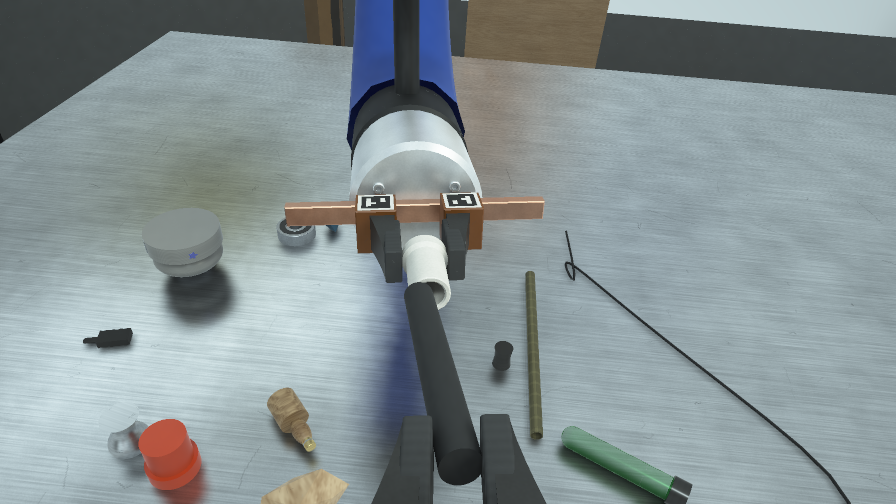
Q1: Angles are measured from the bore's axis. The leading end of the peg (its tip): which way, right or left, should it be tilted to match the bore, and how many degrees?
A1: Right, 3°

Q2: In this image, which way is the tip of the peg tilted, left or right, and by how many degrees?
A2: Left, 3 degrees

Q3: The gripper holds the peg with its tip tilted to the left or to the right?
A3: The tip is tilted to the left.

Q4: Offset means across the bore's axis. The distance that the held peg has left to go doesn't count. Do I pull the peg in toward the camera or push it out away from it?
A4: Push it out away from the camera, 1.2 mm.

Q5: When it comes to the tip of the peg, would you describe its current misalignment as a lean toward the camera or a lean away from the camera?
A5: Away

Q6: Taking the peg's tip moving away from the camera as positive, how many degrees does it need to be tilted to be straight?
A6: -7°

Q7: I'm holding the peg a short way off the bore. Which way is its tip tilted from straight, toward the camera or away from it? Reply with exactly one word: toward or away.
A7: away

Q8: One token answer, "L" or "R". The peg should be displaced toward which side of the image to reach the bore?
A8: R
